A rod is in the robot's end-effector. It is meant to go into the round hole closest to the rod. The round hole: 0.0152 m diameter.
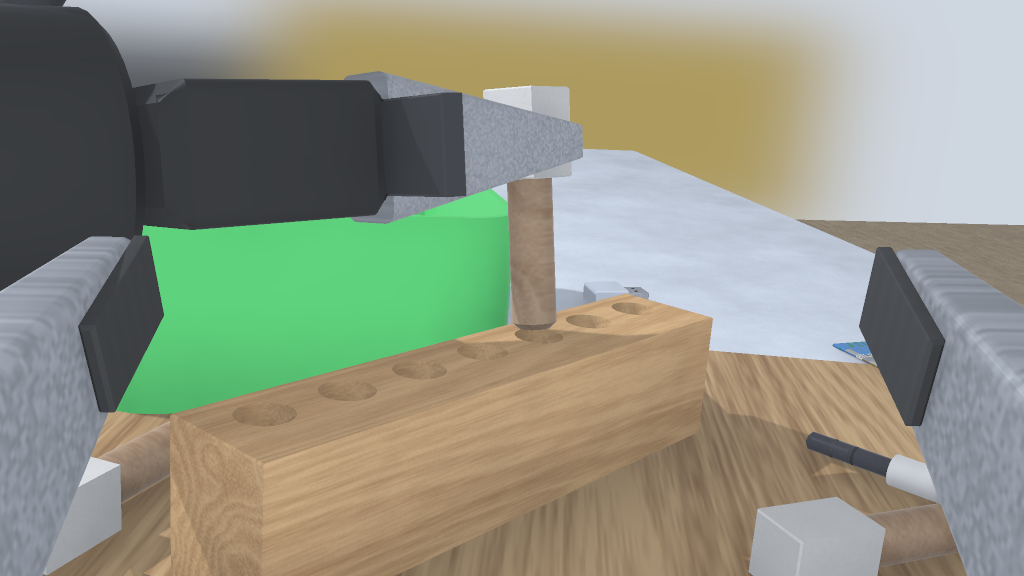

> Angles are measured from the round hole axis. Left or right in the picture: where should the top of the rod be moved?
Right
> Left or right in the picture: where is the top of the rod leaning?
Left
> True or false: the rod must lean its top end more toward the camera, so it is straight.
True
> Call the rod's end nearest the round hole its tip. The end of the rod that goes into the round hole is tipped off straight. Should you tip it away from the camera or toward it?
away
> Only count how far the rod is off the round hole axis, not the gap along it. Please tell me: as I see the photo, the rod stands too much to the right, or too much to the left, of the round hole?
Too much to the left
